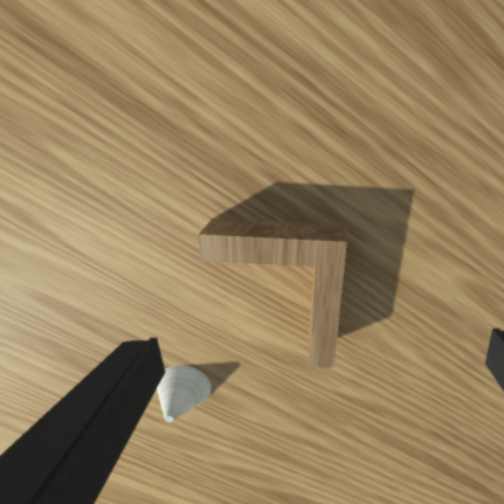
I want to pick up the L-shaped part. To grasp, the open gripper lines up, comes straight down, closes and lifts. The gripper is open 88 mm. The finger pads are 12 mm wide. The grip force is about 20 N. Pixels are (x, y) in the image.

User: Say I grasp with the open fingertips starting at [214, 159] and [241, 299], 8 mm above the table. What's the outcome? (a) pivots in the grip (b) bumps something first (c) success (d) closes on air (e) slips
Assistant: c
